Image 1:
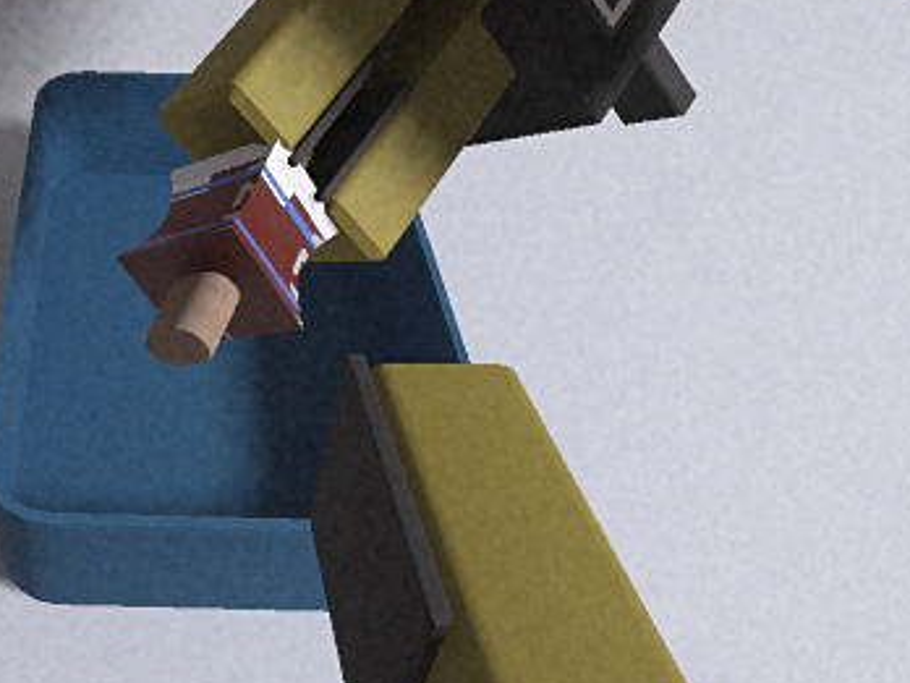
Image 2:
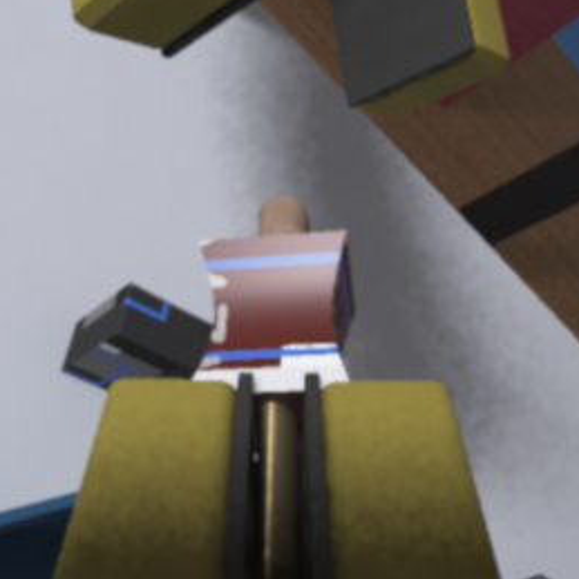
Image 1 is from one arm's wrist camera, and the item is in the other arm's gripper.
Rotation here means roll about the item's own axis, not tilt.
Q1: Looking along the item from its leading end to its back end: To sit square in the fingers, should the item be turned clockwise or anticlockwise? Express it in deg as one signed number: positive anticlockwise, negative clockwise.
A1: 9
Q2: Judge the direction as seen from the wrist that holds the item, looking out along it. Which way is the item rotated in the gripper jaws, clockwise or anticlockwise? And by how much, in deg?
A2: 9° anticlockwise
